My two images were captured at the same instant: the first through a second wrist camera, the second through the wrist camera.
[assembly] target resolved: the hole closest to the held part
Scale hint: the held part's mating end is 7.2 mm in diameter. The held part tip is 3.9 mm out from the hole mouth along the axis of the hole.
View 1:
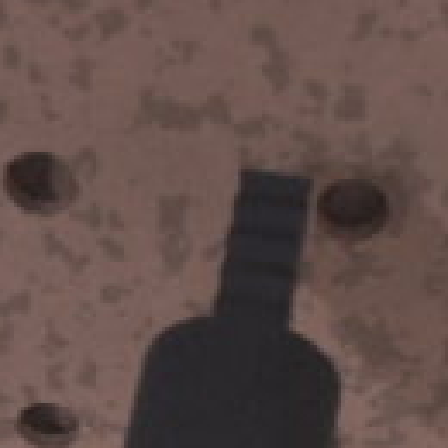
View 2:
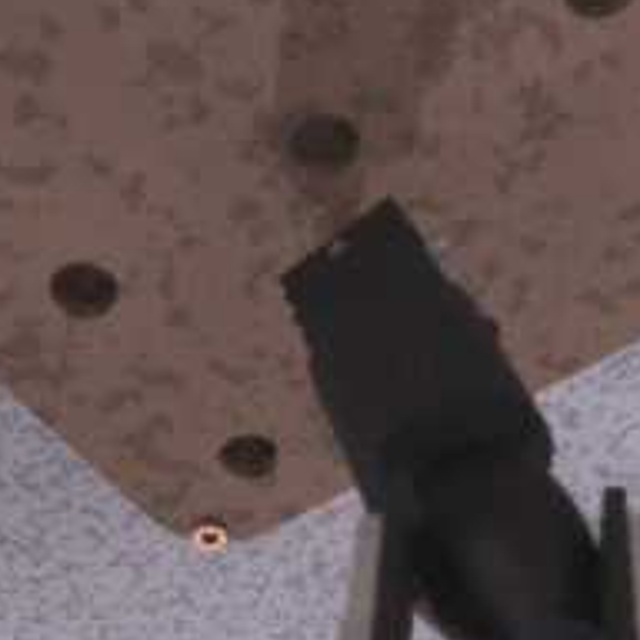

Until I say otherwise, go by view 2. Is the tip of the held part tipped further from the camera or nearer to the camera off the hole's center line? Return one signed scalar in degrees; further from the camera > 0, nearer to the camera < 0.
1
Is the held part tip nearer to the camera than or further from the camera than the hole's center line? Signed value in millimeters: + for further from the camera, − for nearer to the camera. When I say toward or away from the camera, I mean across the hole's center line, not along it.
9.4
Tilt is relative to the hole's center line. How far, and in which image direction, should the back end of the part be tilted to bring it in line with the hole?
13° to the left
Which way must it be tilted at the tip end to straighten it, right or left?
right
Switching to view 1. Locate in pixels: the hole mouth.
[350, 212]
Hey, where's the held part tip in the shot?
[277, 192]
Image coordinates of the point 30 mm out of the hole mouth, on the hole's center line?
[350, 398]
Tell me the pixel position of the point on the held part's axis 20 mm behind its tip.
[249, 342]
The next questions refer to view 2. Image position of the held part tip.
[337, 233]
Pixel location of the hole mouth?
[326, 146]
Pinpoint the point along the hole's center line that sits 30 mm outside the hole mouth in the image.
[338, 297]
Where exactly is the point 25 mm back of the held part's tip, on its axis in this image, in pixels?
[398, 352]
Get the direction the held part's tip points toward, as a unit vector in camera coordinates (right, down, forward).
[-0.34, -0.66, 0.67]
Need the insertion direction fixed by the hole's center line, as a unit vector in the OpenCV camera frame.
[-0.13, -0.71, 0.70]
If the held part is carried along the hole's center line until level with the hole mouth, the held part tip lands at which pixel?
[335, 215]
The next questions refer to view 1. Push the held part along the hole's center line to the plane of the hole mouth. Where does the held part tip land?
[278, 170]
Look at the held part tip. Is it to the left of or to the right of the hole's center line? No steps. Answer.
Left
